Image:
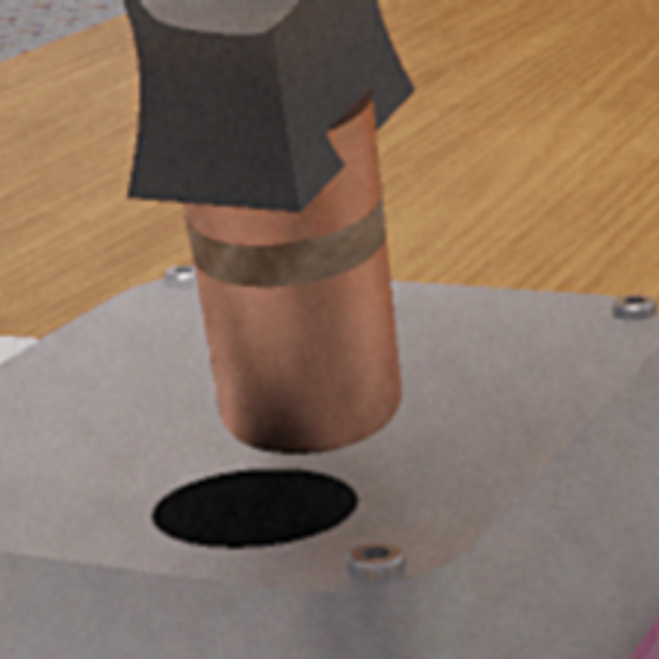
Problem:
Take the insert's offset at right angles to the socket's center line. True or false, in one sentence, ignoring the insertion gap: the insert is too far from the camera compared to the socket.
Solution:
True, it is too far from the camera.
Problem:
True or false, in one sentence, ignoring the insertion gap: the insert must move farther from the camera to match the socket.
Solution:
False, it must not move farther from the camera.
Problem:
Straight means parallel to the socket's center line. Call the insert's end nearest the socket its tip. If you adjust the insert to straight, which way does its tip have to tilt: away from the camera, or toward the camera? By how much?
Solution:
Toward the camera, 10 degrees
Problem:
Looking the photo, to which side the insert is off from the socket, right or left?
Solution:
Right
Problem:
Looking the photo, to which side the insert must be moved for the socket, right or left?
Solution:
Left
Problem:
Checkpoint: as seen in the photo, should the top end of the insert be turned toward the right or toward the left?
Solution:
right
